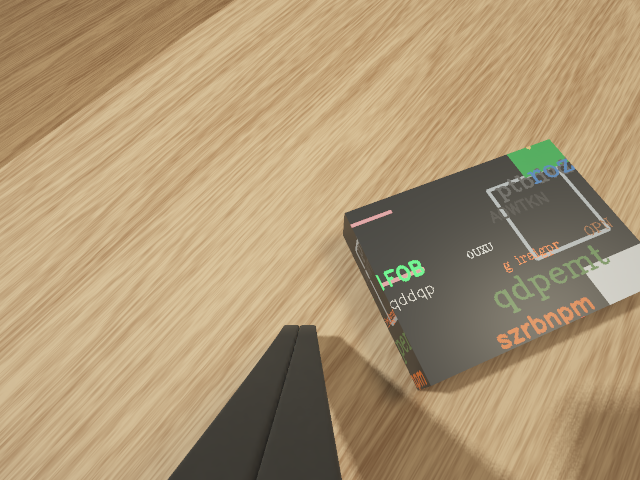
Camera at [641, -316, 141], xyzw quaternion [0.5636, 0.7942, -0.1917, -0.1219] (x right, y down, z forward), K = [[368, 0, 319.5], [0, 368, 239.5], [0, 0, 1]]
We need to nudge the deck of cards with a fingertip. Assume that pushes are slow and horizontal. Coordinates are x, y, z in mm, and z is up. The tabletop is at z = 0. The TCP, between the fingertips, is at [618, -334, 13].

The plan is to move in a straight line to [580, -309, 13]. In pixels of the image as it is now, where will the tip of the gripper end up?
[399, 259]

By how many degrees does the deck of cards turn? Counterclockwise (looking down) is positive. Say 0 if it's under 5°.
-7
